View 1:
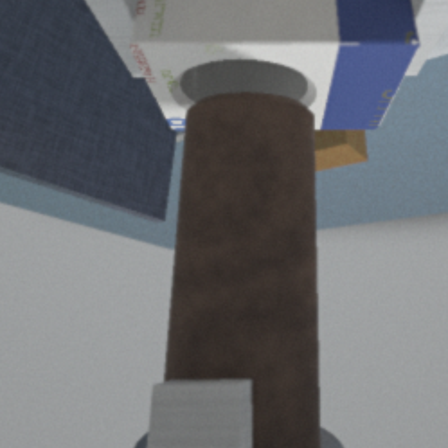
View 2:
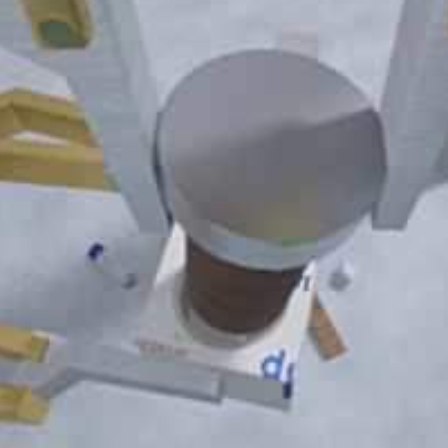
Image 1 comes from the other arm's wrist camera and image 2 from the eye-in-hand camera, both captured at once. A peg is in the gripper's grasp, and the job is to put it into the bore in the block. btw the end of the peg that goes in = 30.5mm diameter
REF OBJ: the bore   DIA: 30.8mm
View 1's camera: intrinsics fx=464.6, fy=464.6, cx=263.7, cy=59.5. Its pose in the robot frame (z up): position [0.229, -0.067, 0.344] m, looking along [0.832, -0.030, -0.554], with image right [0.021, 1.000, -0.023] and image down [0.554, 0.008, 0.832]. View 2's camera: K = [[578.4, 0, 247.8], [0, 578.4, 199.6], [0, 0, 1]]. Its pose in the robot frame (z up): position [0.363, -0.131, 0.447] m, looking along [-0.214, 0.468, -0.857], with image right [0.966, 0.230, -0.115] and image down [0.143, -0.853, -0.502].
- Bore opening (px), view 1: (244, 95)
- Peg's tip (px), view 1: (250, 108)
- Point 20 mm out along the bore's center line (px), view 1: (241, 178)
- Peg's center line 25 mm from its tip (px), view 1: (247, 218)
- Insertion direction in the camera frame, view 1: [0.00, -0.86, 0.50]
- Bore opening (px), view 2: (231, 291)
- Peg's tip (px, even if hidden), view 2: (238, 284)
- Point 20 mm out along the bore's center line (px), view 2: (225, 262)
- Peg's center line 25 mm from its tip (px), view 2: (246, 251)
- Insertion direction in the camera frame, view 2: [0.05, 0.51, 0.86]
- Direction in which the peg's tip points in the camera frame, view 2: [-0.10, 0.46, 0.88]
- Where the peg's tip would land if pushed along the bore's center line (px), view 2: (238, 287)
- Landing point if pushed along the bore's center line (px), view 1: (250, 98)
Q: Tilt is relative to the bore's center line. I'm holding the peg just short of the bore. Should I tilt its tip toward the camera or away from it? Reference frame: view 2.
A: Toward the camera.
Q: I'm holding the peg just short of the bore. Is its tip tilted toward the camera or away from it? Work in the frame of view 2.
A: Away from the camera.
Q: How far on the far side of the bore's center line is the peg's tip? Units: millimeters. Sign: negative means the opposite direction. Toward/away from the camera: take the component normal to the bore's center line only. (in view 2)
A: 0.7
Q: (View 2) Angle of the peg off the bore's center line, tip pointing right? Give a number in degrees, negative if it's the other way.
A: -8
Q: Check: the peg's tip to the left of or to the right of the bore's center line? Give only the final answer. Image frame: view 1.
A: Right
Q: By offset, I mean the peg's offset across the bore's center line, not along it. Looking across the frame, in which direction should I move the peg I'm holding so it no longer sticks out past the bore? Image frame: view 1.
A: To the left.
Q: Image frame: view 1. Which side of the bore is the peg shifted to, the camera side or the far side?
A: The far side, 1.7 mm.
